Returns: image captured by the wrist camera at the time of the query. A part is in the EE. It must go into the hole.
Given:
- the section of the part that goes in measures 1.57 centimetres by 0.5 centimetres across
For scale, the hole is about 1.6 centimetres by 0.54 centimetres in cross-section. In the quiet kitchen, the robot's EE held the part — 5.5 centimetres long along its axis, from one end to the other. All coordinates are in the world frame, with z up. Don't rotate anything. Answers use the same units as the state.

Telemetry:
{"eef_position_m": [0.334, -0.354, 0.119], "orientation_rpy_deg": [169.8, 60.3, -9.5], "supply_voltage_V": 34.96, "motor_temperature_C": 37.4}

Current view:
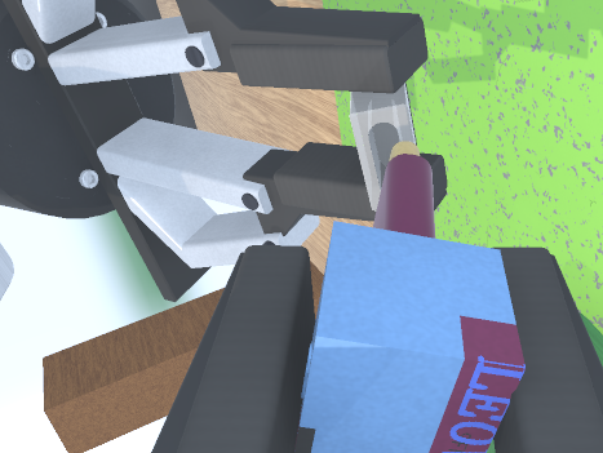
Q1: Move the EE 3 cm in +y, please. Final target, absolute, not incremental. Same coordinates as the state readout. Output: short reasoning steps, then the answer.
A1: Now at [0.334, -0.354, 0.119]
Move by [0.000, 0.030, 0.000]
x: 0.334 + 0.000 = 0.334
y: -0.354 + 0.030 = -0.324
z: 0.119 + 0.000 = 0.119
Answer: [0.334, -0.324, 0.119]
